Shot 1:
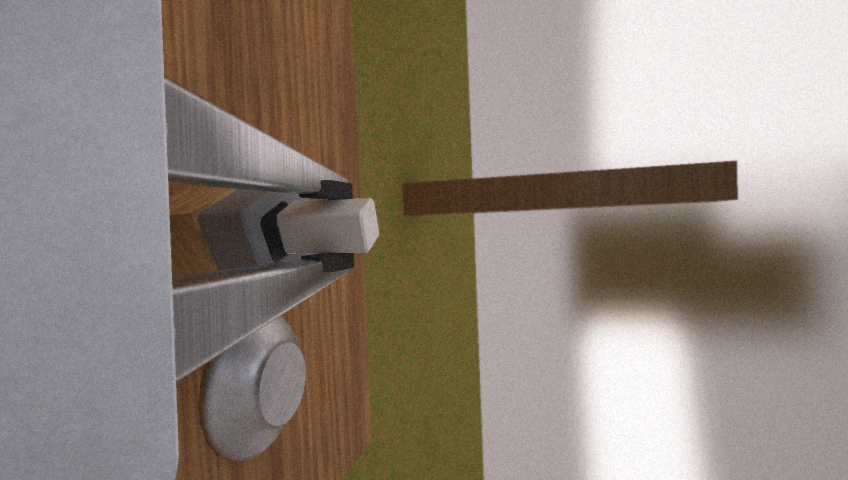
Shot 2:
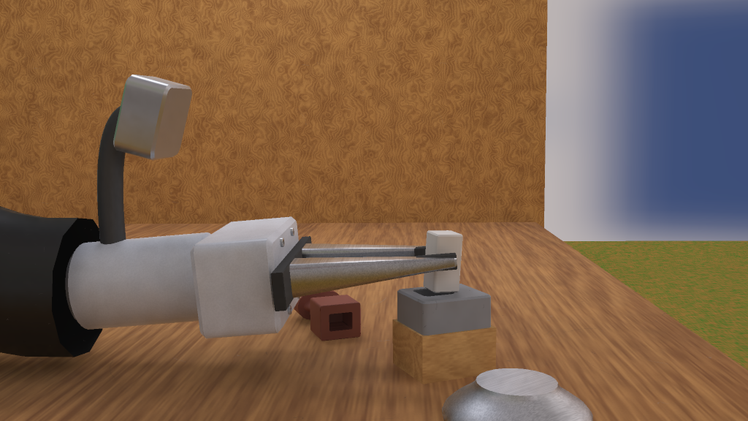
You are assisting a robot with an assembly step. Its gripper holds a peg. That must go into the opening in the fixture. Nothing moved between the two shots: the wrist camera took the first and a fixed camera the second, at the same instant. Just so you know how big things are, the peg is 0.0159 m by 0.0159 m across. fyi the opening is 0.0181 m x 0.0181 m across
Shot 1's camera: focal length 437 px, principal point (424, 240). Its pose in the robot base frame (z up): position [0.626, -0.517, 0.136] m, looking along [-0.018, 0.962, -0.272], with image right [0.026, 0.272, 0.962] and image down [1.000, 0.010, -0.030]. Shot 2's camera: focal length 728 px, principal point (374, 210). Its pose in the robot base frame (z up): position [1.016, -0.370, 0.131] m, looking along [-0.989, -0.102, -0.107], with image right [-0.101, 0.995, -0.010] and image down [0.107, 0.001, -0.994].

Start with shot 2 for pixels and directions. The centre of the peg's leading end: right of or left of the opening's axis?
Right
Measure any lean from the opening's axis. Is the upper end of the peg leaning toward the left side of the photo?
No
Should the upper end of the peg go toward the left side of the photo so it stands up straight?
Yes
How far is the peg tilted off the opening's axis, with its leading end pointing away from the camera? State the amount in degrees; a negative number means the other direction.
1
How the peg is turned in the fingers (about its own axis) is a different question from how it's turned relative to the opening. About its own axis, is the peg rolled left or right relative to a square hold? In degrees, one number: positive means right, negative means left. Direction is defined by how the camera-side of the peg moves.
23
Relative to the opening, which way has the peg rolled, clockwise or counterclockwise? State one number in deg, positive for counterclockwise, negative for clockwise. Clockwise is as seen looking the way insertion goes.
-2
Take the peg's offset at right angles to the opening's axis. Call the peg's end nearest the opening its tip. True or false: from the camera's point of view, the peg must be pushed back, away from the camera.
False
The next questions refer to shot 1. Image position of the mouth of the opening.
(280, 232)
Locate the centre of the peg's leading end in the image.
(289, 227)
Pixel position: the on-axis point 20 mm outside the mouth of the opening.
(330, 230)
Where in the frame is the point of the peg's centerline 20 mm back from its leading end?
(339, 225)
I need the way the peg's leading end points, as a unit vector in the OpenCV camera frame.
[-0.98, 0.02, 0.21]
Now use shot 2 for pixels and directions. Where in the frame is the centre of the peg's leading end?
(440, 289)
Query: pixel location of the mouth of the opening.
(433, 291)
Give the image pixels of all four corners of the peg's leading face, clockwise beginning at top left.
(423, 286), (446, 286), (458, 292), (434, 293)
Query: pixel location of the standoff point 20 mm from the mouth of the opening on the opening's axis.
(433, 255)
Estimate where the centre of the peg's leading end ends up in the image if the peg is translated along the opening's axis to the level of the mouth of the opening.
(440, 290)
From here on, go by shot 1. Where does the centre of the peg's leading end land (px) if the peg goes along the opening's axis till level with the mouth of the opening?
(287, 227)
